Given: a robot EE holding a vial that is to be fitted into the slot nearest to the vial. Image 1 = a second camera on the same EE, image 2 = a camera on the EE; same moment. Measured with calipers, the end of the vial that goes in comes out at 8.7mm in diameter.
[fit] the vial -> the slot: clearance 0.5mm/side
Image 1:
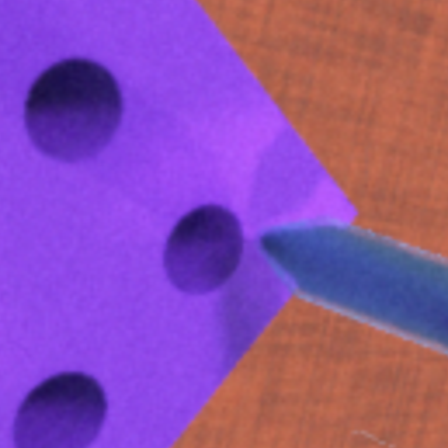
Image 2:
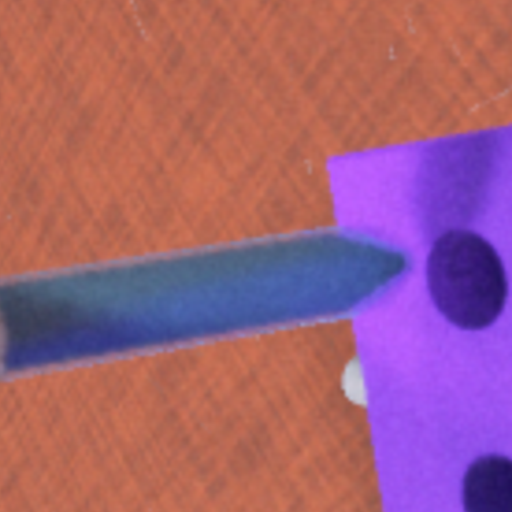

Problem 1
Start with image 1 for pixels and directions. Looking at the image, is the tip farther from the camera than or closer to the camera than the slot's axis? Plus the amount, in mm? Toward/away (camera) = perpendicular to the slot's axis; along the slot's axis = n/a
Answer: Farther, 3.9 mm

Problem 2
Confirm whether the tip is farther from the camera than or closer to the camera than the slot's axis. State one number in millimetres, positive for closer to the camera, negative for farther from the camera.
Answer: -3.9

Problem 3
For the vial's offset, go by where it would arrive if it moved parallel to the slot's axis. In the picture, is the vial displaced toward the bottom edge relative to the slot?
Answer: No

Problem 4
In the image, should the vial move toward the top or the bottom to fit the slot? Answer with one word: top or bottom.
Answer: bottom
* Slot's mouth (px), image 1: (204, 249)
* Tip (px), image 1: (262, 238)
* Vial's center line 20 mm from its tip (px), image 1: (406, 291)
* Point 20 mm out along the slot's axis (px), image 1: (348, 304)
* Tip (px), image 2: (404, 261)
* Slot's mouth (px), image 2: (465, 280)
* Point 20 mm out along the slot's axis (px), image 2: (296, 310)
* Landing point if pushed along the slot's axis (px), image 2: (425, 257)
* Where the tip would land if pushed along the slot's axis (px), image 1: (244, 231)

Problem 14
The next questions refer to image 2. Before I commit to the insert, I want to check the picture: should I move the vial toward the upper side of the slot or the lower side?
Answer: Move it toward the lower side in the picture.

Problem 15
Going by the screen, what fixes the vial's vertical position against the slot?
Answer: Bring it lower
